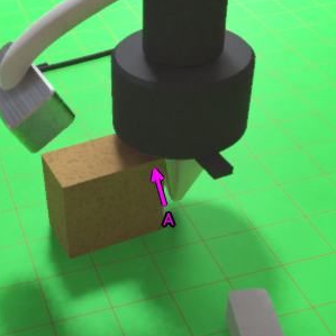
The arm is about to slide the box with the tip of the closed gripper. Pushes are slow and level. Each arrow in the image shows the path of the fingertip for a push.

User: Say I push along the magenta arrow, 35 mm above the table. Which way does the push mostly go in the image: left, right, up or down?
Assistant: up

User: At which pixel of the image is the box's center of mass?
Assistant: (103, 192)

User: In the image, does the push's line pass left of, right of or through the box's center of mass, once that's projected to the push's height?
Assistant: Right of it

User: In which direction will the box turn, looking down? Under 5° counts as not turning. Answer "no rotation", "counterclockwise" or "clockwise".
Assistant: counterclockwise
